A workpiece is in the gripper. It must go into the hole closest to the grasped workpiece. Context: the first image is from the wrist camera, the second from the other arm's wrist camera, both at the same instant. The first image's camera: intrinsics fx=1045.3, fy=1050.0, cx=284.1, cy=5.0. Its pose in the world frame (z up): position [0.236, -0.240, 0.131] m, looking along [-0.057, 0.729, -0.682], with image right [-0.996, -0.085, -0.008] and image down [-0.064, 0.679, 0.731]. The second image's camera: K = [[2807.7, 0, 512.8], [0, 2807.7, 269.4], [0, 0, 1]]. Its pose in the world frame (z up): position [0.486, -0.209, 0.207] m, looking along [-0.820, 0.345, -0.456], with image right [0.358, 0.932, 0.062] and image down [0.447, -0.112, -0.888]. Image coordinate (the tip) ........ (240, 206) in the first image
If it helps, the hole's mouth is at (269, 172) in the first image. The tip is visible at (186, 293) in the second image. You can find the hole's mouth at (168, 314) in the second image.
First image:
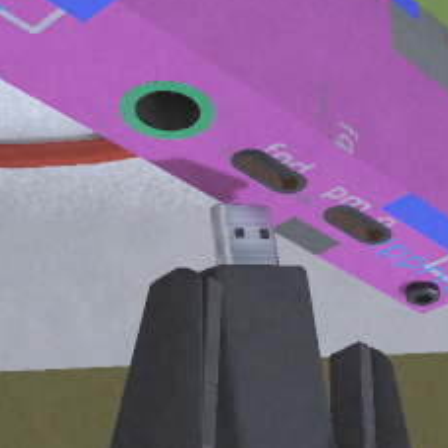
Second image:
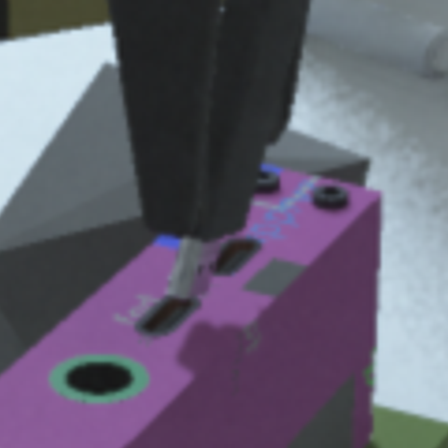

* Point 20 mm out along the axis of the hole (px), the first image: (265, 340)
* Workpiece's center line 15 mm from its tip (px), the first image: (260, 346)
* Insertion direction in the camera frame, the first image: [0.01, -0.73, 0.68]
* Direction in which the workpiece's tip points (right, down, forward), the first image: [-0.16, -0.90, 0.40]
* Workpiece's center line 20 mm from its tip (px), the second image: (236, 112)
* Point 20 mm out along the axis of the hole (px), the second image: (169, 144)
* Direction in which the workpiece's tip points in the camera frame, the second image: [-0.27, 0.95, 0.16]
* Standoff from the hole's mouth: 4.0 mm
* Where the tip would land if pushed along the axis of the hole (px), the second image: (186, 326)
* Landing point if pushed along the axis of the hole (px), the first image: (241, 176)
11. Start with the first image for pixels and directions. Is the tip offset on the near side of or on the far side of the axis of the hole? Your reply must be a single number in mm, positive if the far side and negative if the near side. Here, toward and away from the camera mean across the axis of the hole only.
1.1
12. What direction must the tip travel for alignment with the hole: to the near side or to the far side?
Near side
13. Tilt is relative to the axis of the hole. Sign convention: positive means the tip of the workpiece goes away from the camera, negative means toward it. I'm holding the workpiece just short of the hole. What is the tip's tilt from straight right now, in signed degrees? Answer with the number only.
-19
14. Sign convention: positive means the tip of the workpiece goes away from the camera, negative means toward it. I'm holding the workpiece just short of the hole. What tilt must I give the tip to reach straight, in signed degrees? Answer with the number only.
19
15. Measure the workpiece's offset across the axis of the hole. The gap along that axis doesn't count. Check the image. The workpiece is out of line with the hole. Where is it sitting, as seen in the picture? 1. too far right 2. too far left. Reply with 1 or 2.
2
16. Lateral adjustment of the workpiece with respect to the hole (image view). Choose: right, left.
Right
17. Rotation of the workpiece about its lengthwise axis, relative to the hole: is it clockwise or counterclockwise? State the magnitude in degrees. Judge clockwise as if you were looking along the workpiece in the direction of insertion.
4° counterclockwise
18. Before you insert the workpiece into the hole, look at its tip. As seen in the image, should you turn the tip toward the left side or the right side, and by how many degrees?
The right side, 10 degrees
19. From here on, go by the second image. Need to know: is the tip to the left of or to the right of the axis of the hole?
Right
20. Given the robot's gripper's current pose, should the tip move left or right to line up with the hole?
Left
